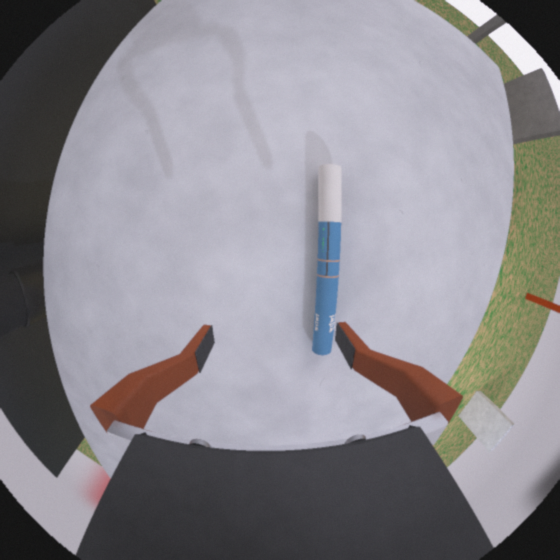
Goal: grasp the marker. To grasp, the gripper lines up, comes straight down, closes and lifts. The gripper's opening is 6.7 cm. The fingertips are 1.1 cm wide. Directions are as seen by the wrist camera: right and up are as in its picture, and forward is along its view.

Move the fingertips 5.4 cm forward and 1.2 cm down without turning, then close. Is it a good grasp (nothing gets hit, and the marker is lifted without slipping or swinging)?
No

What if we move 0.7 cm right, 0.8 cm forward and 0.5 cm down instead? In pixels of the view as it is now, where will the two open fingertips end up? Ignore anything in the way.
(229, 340) and (343, 336)

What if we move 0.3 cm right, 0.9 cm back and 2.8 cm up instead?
(211, 283) and (346, 280)
